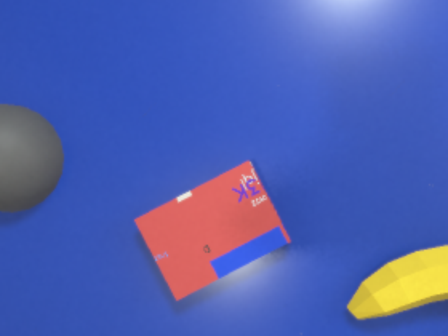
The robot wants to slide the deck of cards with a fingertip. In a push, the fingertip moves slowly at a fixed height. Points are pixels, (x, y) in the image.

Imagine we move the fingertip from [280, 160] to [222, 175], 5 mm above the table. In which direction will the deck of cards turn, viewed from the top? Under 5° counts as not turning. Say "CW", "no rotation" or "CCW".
CCW
